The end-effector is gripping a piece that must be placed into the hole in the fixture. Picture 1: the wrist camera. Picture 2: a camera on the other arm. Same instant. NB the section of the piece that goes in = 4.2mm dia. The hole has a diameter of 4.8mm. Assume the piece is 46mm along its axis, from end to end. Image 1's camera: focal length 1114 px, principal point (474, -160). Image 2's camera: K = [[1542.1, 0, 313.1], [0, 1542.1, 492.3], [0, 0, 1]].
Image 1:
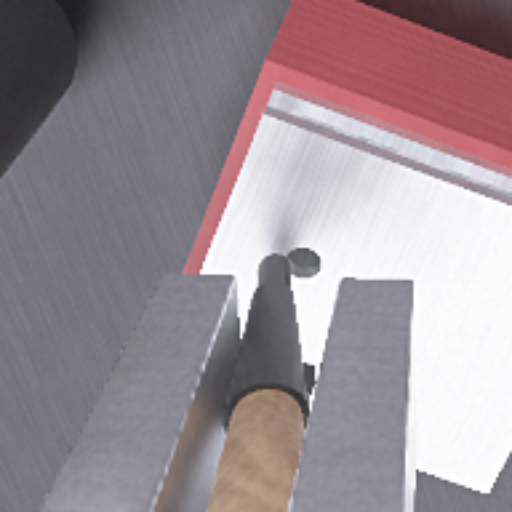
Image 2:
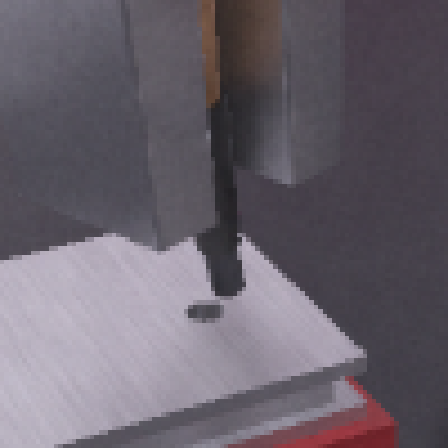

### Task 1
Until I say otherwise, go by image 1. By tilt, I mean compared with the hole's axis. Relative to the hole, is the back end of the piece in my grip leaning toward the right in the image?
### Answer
Yes
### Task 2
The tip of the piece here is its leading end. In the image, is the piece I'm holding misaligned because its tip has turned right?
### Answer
No
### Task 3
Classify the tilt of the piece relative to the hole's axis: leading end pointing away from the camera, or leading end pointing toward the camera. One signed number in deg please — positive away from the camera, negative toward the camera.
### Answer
+3
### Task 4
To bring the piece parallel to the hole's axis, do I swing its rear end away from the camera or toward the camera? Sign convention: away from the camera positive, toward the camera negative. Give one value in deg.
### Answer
+3
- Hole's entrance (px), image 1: (303, 263)
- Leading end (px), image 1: (274, 267)
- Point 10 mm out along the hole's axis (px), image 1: (288, 315)
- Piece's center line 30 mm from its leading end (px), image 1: (265, 451)
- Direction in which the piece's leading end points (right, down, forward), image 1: [-0.14, -0.27, 0.95]
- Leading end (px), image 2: (228, 287)
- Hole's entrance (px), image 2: (205, 311)
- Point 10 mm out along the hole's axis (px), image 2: (198, 235)
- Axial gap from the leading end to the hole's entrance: 2 mm
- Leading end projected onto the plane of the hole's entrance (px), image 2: (230, 303)
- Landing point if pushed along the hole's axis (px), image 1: (277, 256)
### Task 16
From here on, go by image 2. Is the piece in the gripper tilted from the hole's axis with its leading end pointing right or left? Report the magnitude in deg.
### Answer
Right, 7 deg
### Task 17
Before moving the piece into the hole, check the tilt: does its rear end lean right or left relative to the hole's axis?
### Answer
Left
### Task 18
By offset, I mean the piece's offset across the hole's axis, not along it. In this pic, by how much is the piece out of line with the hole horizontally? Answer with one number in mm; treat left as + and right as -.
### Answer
-3 mm
